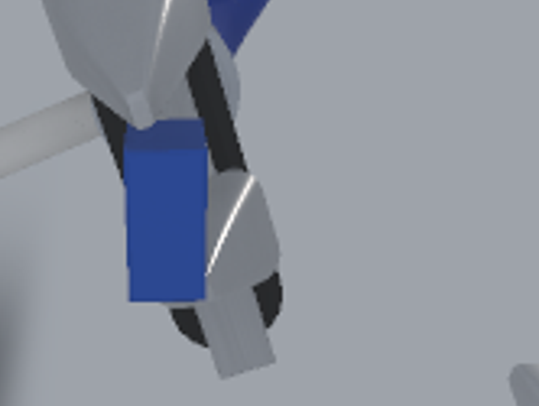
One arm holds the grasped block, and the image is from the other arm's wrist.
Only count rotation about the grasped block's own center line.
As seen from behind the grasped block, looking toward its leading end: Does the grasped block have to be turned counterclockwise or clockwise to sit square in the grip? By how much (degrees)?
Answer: clockwise, 18.3 degrees
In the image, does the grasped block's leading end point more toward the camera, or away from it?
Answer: toward
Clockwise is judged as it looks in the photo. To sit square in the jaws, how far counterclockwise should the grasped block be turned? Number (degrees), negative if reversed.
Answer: +18.3
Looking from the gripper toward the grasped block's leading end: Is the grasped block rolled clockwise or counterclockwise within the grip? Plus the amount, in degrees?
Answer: counterclockwise, 18.3 degrees
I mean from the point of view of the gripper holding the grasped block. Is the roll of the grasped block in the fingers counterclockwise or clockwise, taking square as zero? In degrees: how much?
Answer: counterclockwise, 18.3 degrees
